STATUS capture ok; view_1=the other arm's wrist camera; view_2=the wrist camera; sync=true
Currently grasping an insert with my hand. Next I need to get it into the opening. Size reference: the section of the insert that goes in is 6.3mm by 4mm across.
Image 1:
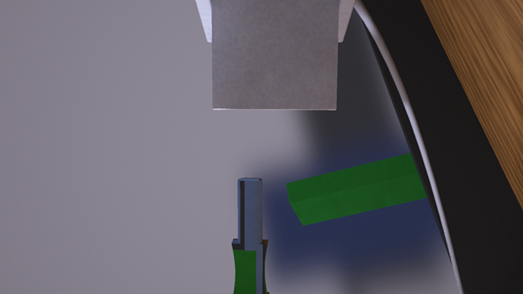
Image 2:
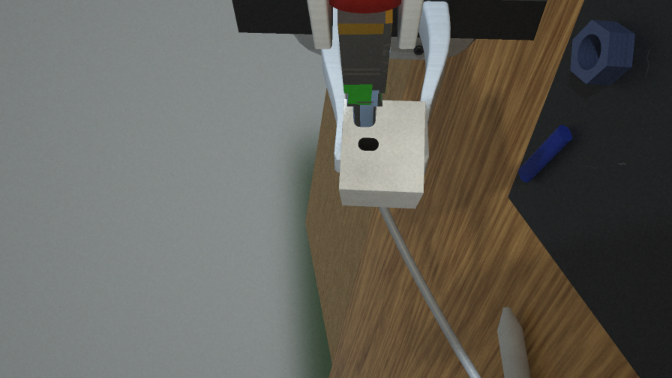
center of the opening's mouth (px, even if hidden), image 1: (255, 107)
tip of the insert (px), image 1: (250, 179)
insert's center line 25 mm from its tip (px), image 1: (250, 275)
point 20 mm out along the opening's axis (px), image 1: (255, 186)
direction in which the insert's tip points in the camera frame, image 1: [0.00, -0.99, -0.12]
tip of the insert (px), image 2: (364, 120)
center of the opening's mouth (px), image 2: (368, 144)
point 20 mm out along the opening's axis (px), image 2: (369, 123)
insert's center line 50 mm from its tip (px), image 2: (364, 35)
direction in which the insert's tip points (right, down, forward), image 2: [0.05, 0.21, 0.98]
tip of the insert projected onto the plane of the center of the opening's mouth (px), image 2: (364, 139)
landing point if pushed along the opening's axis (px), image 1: (250, 107)

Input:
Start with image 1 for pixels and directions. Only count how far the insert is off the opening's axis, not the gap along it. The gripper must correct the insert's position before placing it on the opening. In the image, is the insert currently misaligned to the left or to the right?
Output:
To the left

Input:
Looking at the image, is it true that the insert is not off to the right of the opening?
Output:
Yes

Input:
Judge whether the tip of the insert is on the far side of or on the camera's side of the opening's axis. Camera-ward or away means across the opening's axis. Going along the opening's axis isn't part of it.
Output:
camera's side

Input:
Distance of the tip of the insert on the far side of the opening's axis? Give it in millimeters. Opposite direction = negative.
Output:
-1.5
